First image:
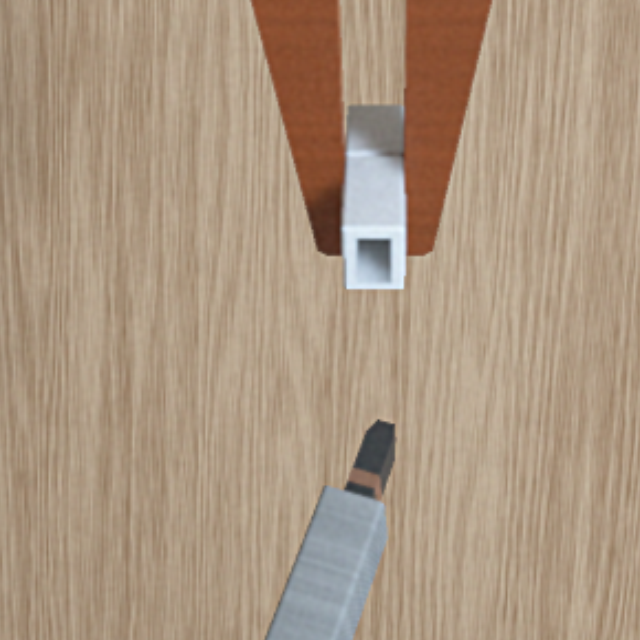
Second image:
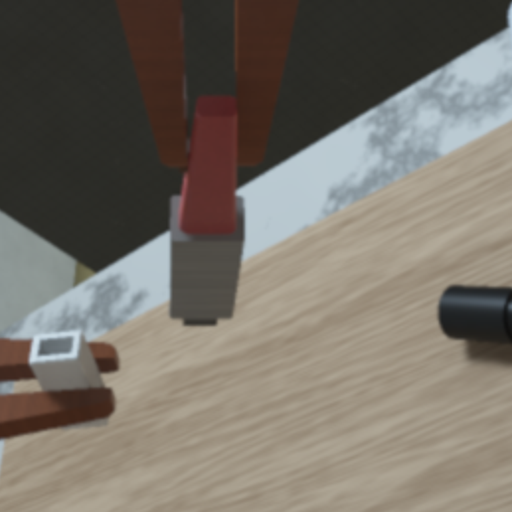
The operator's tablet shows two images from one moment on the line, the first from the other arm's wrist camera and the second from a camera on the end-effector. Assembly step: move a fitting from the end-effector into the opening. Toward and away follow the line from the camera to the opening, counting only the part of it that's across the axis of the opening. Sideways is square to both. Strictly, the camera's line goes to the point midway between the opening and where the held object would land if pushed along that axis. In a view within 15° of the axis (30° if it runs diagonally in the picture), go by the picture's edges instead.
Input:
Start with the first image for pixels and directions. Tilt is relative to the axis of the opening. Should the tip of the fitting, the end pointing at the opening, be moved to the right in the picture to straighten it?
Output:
No

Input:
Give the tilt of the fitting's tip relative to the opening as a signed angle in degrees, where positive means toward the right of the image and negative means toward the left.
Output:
+18°

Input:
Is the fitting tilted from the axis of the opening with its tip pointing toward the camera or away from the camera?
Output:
toward

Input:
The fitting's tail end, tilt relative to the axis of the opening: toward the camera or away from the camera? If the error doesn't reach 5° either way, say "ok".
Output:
away

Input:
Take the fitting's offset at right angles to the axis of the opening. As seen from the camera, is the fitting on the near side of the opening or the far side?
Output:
far

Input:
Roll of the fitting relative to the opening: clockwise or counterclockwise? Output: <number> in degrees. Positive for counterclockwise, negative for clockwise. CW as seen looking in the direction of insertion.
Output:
0

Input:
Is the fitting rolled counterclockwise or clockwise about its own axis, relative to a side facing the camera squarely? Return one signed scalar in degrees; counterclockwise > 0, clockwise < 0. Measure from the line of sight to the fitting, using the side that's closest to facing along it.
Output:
11

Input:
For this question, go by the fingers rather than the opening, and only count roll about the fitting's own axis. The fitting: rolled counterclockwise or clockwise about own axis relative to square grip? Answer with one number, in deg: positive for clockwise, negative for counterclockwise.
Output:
0
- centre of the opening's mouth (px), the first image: [373, 261]
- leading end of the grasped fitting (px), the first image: [386, 428]
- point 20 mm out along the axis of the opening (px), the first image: [371, 398]
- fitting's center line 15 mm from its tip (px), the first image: [347, 536]
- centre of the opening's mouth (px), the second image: [55, 346]
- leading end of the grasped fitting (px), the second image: [199, 321]
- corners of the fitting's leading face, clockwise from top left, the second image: [188, 315], [209, 315], [209, 326], [188, 326]
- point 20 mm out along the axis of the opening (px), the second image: [25, 279]
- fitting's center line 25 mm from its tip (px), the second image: [203, 271]
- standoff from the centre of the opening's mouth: 1.2 mm
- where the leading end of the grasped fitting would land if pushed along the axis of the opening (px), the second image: [200, 325]
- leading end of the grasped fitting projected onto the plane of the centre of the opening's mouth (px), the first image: [386, 421]

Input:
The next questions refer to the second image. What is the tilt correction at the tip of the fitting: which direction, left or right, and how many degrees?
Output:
Right, 5°

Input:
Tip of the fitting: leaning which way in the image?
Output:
Left
